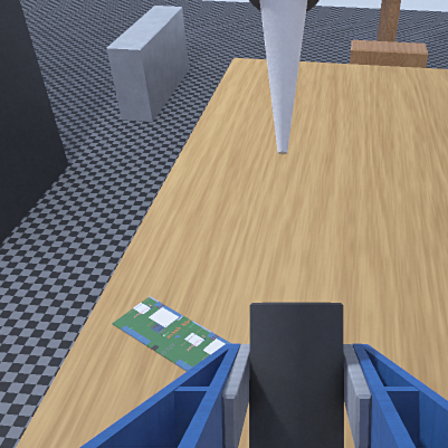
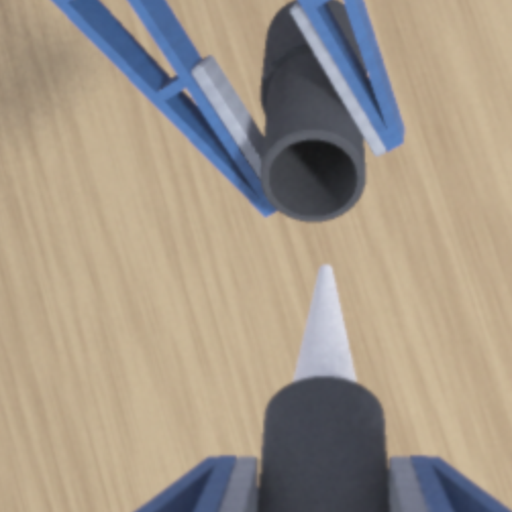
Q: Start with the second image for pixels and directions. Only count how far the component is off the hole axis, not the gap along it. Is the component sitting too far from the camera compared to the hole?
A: No

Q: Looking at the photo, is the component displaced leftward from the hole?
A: No

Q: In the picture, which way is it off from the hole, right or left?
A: right

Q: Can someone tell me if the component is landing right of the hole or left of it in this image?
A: It's landing right of it.
